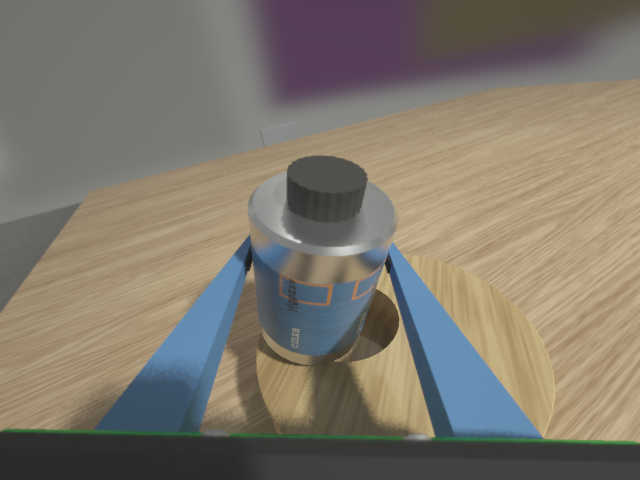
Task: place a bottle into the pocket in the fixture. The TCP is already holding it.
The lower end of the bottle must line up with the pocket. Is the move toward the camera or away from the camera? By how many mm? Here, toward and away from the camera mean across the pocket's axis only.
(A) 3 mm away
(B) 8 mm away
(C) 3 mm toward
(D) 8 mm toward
A
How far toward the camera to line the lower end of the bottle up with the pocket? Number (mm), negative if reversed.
-3
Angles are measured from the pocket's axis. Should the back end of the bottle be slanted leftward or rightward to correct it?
It should be slanted leftward.
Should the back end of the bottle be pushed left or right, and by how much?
Left, 12.0°
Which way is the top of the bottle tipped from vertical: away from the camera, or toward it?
toward
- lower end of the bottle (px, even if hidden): [310, 316]
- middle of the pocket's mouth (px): [345, 316]
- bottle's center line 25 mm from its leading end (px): [314, 288]
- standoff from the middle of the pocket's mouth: 8 mm
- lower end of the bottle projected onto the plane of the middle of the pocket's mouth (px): [313, 325]
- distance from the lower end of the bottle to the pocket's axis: 20 mm
